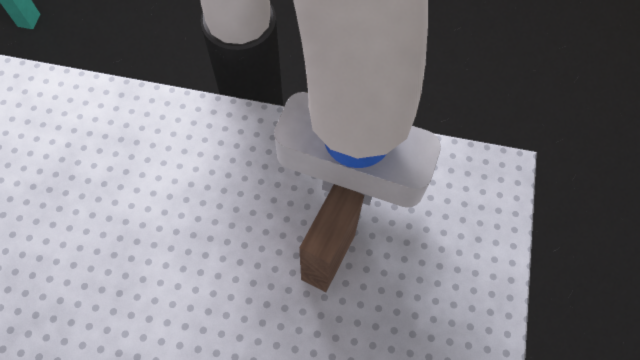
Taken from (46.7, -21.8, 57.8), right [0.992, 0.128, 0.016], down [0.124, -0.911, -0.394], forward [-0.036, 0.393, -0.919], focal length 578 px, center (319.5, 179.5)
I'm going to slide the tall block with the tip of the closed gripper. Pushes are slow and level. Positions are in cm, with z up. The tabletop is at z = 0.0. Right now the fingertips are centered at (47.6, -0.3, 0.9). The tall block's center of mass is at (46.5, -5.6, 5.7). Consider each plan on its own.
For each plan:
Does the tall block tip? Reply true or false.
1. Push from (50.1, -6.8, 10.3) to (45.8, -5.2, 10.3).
true
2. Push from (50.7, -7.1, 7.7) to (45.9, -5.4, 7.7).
true
